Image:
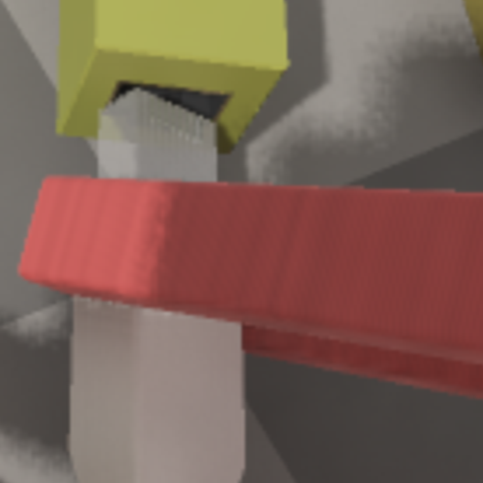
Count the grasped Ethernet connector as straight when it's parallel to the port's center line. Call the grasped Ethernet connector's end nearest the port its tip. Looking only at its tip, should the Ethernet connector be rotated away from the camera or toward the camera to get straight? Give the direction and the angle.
Toward the camera, 3°
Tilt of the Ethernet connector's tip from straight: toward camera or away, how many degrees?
Away, 3°
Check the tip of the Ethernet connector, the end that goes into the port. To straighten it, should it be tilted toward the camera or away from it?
Toward the camera
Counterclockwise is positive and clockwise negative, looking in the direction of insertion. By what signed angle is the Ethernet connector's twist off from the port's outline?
-25°
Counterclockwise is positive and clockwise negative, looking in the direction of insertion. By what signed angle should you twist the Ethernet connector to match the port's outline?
+25°
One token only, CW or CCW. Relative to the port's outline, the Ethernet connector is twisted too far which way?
CW
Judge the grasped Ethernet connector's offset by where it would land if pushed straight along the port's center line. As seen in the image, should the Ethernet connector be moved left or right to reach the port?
Right
